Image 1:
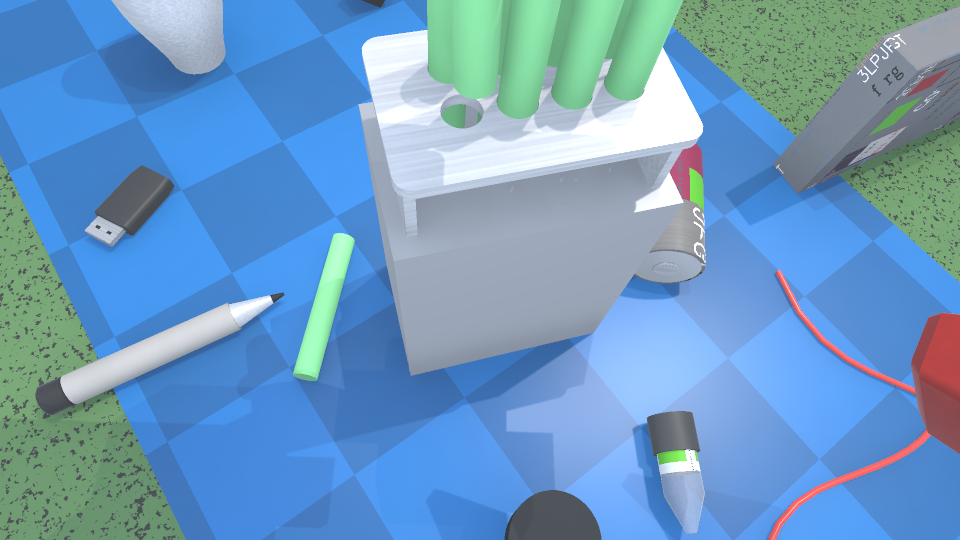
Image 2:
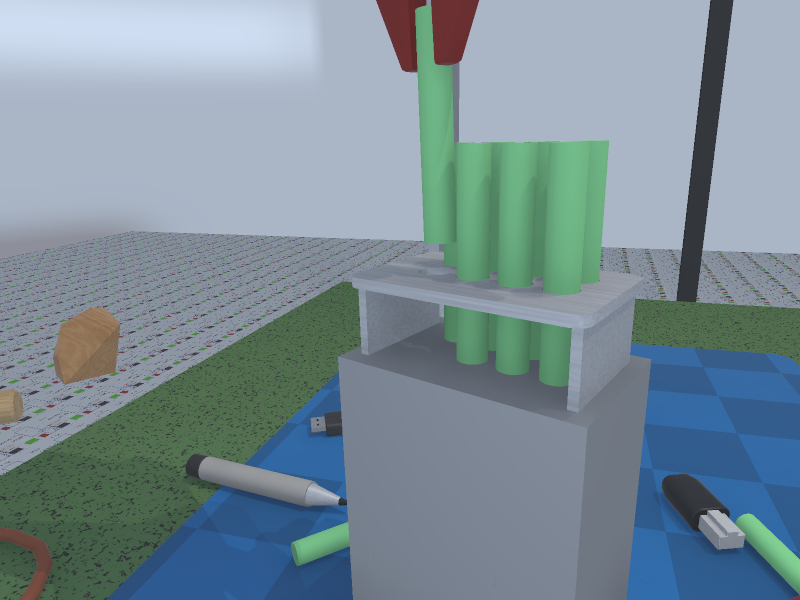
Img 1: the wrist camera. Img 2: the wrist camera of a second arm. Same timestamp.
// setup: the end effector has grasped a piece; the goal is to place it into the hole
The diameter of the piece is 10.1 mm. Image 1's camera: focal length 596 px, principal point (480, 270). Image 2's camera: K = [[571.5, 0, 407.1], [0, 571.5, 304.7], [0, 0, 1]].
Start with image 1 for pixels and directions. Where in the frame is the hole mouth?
(461, 111)

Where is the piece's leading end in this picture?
(475, 81)

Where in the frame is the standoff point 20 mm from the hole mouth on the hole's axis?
(465, 47)

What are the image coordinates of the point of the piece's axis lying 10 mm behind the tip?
(476, 48)

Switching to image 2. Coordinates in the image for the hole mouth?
(434, 271)

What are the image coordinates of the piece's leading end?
(440, 241)

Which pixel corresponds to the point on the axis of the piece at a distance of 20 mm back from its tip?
(438, 175)

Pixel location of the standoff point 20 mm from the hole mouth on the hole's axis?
(434, 208)

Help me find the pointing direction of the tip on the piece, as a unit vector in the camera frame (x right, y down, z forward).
[0.05, 0.97, 0.25]

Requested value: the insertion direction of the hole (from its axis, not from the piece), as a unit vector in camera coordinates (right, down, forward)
[0.02, 0.96, 0.28]

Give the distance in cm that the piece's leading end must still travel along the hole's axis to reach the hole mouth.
1.00 cm

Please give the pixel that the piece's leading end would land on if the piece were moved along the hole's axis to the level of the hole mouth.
(440, 272)

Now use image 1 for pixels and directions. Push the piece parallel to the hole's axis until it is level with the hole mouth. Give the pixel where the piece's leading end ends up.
(473, 111)

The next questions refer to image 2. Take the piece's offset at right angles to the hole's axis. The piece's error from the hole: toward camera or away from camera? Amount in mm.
Toward camera, 2.0 mm.

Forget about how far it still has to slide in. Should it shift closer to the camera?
No

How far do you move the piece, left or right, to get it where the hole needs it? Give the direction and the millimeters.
1.9 mm left

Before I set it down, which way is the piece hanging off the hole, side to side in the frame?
Right

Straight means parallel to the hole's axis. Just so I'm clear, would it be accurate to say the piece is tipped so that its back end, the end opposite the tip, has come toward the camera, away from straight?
No

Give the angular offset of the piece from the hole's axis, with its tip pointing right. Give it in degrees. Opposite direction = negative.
1

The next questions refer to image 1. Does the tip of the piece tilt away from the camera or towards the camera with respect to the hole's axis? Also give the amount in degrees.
0°
